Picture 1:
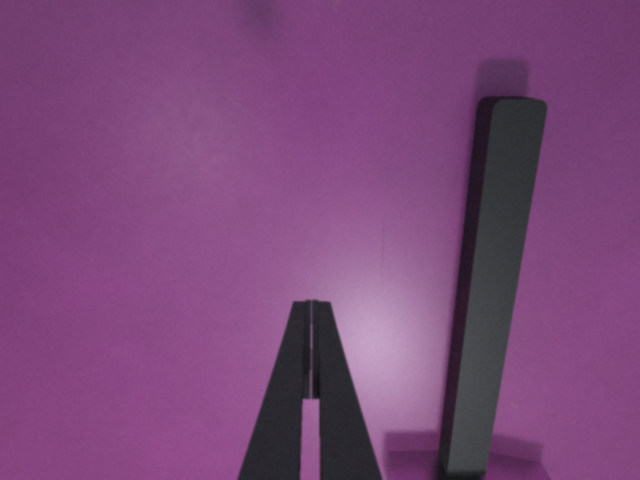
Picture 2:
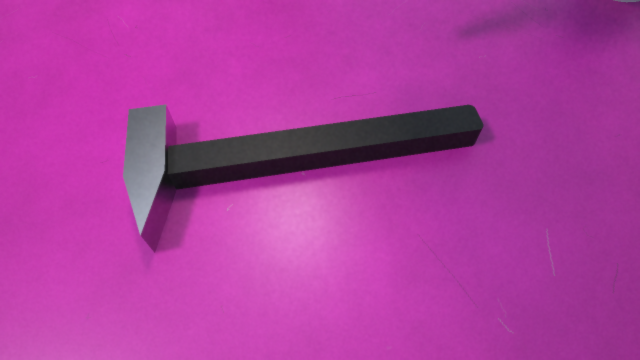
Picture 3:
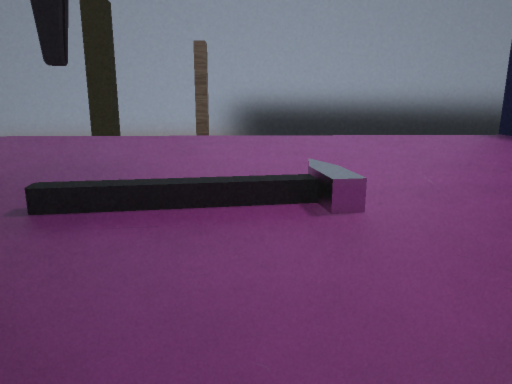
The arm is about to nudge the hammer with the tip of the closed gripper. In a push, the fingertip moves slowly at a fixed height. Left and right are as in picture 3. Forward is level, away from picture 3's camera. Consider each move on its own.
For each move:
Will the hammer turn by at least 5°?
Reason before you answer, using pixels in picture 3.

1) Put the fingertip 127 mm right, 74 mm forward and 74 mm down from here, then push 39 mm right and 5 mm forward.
Center of mass: [311, 185]
Path: [299, 184] to [353, 182]
Looking along the push, its line passes 33 mm right of the center of mass.
Pushing on the right turns it counterclockwise.
Answer: Yes.

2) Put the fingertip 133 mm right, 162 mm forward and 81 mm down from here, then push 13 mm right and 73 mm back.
Center of mass: [311, 185]
Path: [295, 171] to [322, 189]
Looking along the push, its line passes 1 mm left of the center of mass.
That leaves almost no lever to turn it.
Answer: No.

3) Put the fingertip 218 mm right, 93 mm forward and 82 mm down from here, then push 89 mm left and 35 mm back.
Center of mass: [311, 185]
Path: [418, 188] to [305, 200]
Looking along the push, its line passes 43 mm left of the center of mass.
Pushing on the left turns it clockwise.
Answer: Yes.

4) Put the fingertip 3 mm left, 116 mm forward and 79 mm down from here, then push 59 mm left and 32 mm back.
Center of mass: [311, 185]
Path: [133, 178] to [38, 187]
Looking along the push, its line passes 75 mm right of the center of mass.
The fingertip meets that side 71° from head-on, so it slides along it, and the force ends up near the center of mass.
Answer: No.

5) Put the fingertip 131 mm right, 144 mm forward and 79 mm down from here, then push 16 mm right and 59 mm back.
Center of mass: [311, 185]
Path: [296, 173] to [326, 187]
Looking along the push, its line passes 1 mm left of the center of mass.
That leaves almost no lever to turn it.
Answer: No.
